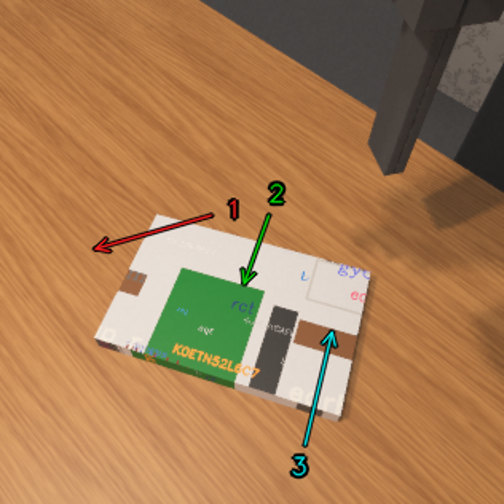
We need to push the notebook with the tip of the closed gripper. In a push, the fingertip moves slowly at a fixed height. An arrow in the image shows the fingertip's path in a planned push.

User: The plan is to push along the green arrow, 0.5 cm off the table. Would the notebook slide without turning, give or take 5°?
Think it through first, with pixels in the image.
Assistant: The push goes from [268, 215] to [244, 283].
In the image, it goes mostly down.
The center of mass is at [237, 308].
The push's line passes through the center of mass.
Pushing down, through the center of mass, slides it with almost no turn.
Answer: Yes.
